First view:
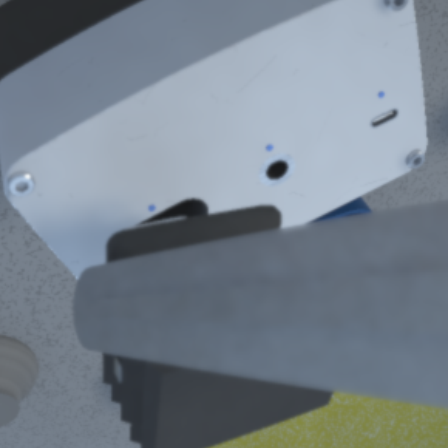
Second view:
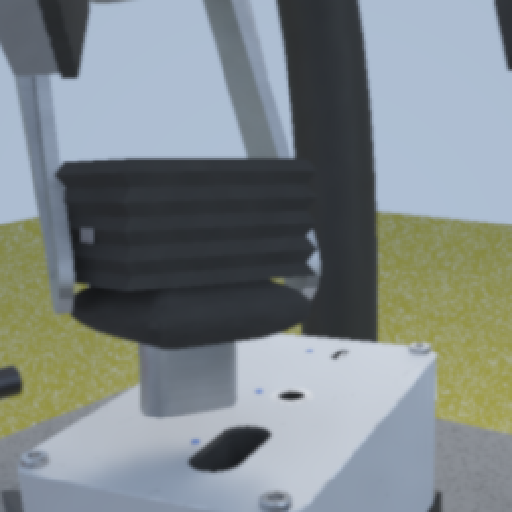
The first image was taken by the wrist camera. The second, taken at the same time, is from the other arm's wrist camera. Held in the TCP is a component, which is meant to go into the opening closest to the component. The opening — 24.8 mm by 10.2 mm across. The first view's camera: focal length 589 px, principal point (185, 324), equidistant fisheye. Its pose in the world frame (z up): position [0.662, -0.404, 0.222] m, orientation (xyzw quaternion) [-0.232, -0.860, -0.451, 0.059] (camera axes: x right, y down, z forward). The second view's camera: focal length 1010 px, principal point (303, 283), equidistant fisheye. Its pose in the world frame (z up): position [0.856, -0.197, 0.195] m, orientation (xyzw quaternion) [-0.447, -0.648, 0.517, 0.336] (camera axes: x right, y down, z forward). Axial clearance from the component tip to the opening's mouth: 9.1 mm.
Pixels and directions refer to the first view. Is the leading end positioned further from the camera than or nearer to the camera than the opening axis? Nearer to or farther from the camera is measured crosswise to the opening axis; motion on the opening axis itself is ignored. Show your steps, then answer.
The first view: leading end at (153, 235), opening at (164, 227)
The second view: leading end at (189, 408), opening at (230, 447)
Let g be the gap along the axis, d the offset away from the first view's camera, and s the offset to the right in the first view
s ≈ -3.3 mm
In the first view it looks 0.7 mm out along the axis: 0.7 g + 0.71 d + 0.01 s = 0.7
In the second view it looks 9.0 mm out along the axis: 0.92 g - 0.21 d + 0.33 s = 9.0
Solving: g = 9.1 mm, d = -8.0 mm
Answer: Nearer
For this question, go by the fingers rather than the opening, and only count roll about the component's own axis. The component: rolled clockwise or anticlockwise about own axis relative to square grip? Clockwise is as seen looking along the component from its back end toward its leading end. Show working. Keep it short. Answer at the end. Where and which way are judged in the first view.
Across its leading end, its midline runs from (112, 244) to (193, 228)
Square in the fingers, that would run from (114, 232) to (190, 238)
So it's rolled about 18° anticlockwise
Answer: Anticlockwise
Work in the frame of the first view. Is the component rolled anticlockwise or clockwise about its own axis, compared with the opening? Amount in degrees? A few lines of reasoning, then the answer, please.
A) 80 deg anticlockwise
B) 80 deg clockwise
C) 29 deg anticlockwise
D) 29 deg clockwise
Across its leading end, its midline runs from (112, 244) to (193, 228)
Matched to the opening, that would run from (117, 259) to (190, 211)
So it's rolled about 29° clockwise
Answer: D
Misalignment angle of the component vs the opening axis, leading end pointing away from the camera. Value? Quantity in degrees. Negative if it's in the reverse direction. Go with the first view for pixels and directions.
3
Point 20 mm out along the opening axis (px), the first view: (187, 278)
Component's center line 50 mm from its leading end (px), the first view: (249, 377)
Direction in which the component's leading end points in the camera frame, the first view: [-0.42, -0.66, 0.62]
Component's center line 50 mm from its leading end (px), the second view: (185, 179)
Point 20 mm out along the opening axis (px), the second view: (226, 362)
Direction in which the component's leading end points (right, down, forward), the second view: [0.01, 0.99, 0.10]
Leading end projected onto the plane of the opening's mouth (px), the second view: (192, 447)
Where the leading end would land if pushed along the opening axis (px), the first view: (144, 213)
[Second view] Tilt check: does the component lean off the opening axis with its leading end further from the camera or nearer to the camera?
Nearer
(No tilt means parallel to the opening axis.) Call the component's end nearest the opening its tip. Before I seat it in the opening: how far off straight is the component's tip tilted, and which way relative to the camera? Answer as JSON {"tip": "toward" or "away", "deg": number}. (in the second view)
{"tip": "toward", "deg": 8}
